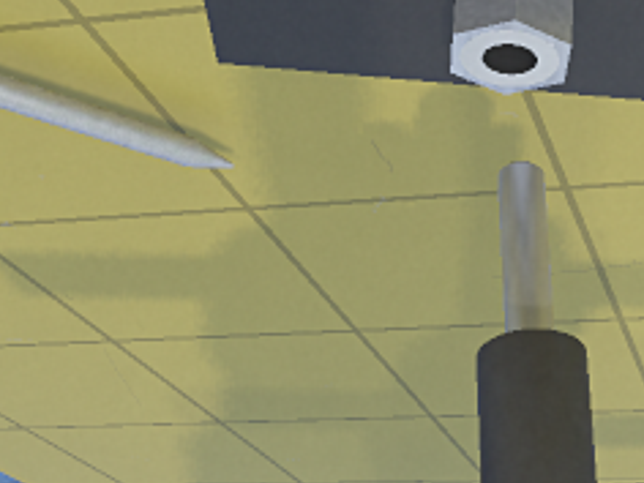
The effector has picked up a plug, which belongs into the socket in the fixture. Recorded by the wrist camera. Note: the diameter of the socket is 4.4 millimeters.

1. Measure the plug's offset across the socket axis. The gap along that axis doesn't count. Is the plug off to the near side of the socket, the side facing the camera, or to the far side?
far

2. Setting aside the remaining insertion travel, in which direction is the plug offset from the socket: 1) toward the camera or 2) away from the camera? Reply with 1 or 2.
2

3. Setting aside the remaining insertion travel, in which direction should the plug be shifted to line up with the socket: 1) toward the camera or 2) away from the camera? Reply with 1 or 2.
1

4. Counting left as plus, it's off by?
-1.4 mm

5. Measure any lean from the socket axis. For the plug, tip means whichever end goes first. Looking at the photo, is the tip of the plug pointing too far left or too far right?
It's pointing too far left.

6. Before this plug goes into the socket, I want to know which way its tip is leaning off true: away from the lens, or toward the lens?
Away from the lens
